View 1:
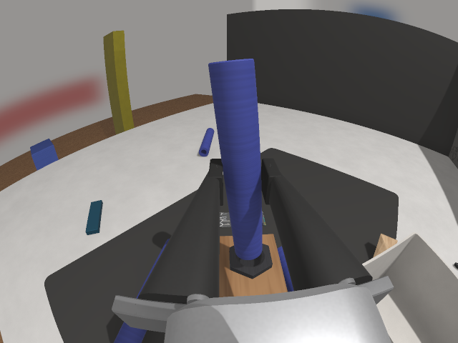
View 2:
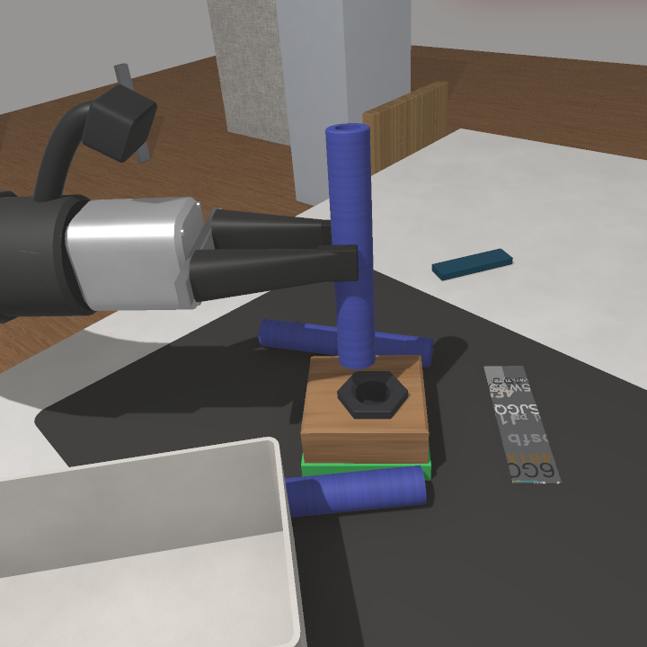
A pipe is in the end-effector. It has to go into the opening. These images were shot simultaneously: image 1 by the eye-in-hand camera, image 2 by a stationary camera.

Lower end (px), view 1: (248, 249)
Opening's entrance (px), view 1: (250, 255)
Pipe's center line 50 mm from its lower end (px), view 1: (244, 202)
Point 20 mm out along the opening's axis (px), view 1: (252, 242)
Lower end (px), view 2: (357, 359)
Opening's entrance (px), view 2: (372, 390)
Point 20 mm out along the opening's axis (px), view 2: (371, 365)
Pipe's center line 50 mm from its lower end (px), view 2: (354, 285)
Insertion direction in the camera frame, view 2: [0.07, 0.82, 0.57]
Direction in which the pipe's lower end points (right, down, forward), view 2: [0.06, 0.88, 0.48]
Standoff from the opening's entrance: 21.5 mm
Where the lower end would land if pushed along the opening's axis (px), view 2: (358, 386)
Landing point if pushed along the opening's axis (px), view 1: (246, 263)
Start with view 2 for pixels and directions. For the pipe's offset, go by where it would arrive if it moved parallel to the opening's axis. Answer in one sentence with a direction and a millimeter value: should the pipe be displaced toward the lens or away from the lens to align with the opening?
It should be displaced 4.4 mm toward the lens.
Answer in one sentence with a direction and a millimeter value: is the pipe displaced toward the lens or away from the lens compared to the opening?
It is displaced 4.4 mm away from the lens.
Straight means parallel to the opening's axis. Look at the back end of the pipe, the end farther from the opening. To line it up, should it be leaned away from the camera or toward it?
Toward it
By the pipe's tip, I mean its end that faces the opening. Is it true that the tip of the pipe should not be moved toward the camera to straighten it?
Yes
